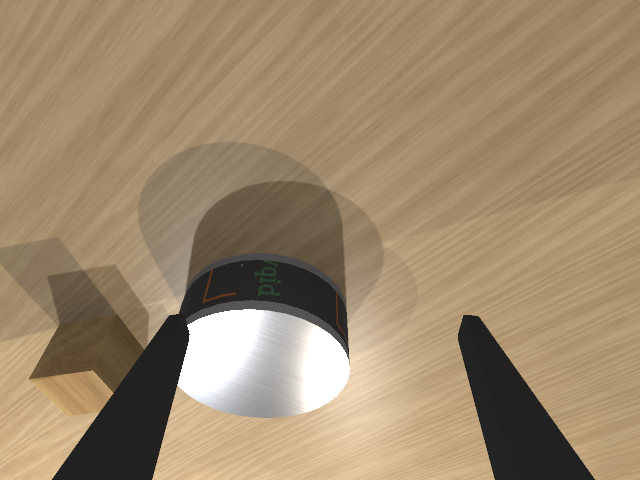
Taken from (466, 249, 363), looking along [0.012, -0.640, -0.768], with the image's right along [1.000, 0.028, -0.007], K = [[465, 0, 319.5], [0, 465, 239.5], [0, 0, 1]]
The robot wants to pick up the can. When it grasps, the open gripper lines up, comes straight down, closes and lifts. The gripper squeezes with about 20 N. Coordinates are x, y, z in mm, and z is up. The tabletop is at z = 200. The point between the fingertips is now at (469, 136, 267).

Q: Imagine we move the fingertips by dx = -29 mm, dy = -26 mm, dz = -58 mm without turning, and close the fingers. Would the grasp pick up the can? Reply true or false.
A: false
